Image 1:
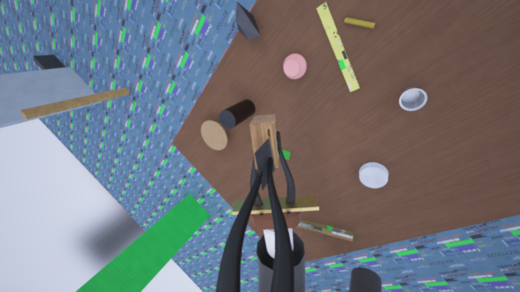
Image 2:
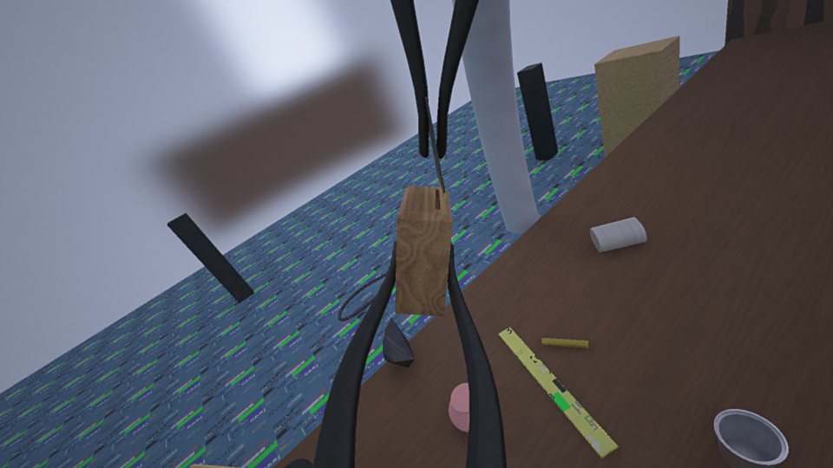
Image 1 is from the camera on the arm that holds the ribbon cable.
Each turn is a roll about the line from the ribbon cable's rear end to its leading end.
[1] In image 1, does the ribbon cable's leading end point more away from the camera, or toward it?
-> Away

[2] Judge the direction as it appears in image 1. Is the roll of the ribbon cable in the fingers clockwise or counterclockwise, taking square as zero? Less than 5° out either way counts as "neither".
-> Counterclockwise
